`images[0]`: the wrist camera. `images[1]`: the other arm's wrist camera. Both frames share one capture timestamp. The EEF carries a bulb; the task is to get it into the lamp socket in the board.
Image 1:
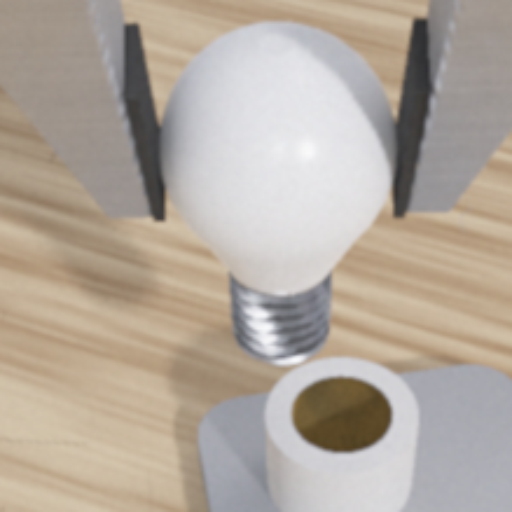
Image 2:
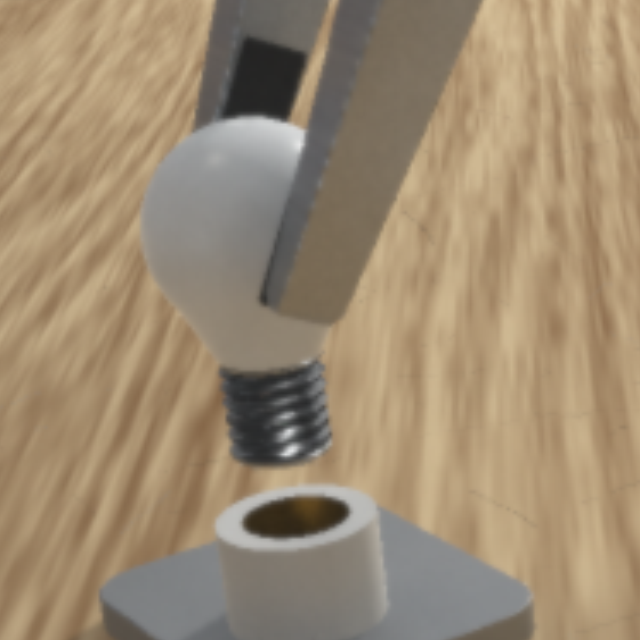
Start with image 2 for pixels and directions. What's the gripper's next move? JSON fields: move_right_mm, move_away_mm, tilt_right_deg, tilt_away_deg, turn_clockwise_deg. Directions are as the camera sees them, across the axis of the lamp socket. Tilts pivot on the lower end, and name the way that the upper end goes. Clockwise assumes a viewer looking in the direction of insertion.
{"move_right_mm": 0.6, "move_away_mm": 8.0, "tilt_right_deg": 0, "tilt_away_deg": 0, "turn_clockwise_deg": 0}
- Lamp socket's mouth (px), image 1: [341, 413]
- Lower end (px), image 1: [281, 331]
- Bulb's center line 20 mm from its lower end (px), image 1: [279, 199]
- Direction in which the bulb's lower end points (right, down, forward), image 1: [0.01, 0.60, 0.80]
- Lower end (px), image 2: [282, 450]
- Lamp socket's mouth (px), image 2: [296, 516]
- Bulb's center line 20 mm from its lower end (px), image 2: [260, 285]
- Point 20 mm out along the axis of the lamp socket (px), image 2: [275, 360]
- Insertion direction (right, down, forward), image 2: [0.06, 0.93, 0.37]
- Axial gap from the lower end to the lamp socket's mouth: 11.8 mm
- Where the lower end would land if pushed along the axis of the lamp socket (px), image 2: [294, 543]
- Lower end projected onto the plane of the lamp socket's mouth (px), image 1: [282, 397]
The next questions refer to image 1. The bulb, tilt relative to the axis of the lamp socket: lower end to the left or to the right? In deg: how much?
0.0°
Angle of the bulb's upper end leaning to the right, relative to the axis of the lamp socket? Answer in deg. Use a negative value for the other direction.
0.0
